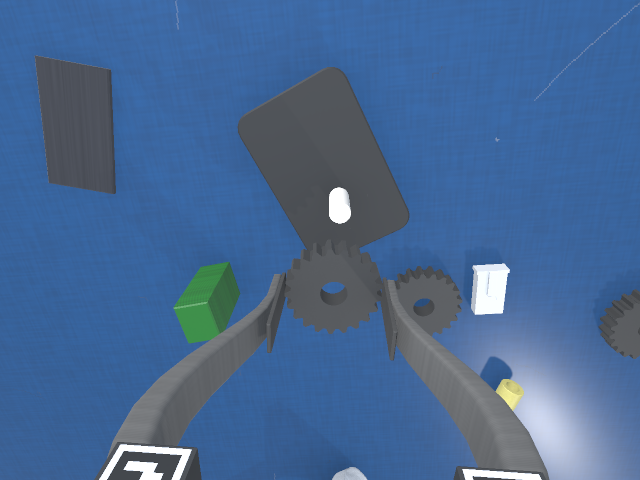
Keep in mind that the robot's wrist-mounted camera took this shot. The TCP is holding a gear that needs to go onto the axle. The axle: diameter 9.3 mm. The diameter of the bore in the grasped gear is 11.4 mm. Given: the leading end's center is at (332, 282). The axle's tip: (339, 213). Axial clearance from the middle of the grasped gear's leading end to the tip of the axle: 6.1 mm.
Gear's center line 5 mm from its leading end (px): (333, 288)
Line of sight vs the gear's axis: 31 degrees
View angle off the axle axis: 20 degrees
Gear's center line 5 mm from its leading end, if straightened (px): (332, 288)
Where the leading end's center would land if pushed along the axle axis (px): (332, 275)
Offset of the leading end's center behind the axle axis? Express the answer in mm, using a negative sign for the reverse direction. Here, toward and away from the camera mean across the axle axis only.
30
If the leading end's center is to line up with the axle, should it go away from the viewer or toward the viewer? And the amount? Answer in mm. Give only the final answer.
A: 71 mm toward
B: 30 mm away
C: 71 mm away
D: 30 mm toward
D
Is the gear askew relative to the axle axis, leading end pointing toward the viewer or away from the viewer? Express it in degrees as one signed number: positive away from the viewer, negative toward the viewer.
-1
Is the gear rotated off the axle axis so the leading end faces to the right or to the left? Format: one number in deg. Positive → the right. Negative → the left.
-2
